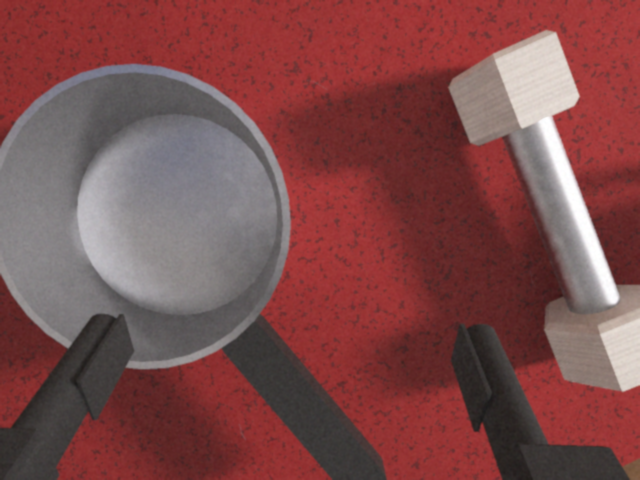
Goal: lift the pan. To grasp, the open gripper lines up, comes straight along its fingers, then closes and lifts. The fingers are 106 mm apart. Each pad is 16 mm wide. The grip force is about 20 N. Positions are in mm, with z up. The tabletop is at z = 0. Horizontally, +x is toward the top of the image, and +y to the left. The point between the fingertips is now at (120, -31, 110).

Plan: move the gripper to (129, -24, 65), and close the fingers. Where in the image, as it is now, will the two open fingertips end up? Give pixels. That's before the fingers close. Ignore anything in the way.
(163, 279) and (408, 286)

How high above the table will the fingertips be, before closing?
65 mm

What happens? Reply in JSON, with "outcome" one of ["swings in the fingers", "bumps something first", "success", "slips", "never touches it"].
{"outcome": "never touches it"}
